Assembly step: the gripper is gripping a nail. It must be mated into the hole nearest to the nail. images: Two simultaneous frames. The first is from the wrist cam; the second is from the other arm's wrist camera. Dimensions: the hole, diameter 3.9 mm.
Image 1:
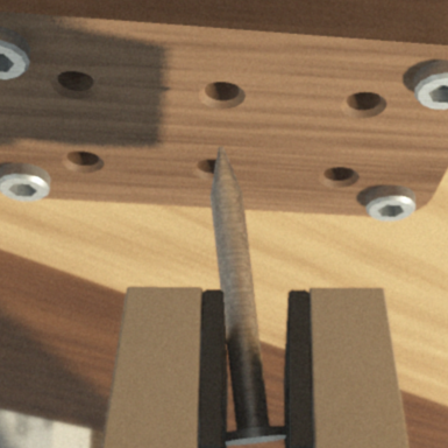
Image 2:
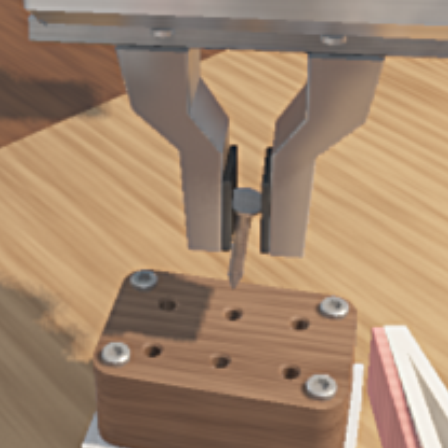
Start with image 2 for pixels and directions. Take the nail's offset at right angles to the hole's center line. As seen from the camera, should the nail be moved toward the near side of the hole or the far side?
near

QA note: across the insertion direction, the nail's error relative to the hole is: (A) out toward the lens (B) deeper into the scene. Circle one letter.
B

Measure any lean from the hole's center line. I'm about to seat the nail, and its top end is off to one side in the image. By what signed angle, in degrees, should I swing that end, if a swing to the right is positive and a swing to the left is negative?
-6°

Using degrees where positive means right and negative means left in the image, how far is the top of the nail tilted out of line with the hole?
6°

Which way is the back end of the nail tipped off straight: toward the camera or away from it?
The back end is tipped toward the camera.

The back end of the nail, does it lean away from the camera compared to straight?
No

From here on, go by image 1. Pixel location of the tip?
[220, 147]

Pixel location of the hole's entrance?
[222, 95]

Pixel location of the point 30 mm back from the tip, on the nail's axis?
[252, 424]

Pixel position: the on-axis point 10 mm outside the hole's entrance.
[221, 176]

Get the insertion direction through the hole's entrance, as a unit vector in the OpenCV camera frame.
[-0.01, -0.95, 0.30]

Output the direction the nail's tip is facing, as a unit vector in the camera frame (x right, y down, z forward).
[-0.12, -0.99, 0.10]

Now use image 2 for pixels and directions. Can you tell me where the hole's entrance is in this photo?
[232, 313]

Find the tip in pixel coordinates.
[232, 289]

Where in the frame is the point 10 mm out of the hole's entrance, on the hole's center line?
[232, 280]

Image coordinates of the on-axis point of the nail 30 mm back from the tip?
[246, 205]

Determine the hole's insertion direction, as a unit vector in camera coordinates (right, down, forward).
[0.04, 0.89, 0.45]

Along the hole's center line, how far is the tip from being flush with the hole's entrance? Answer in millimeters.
6.9 mm

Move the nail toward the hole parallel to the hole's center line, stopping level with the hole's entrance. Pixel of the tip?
[232, 311]

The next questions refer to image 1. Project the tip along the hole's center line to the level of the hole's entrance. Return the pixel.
[221, 91]

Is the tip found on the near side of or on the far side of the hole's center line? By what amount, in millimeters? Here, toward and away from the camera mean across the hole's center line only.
near side, 0.7 mm
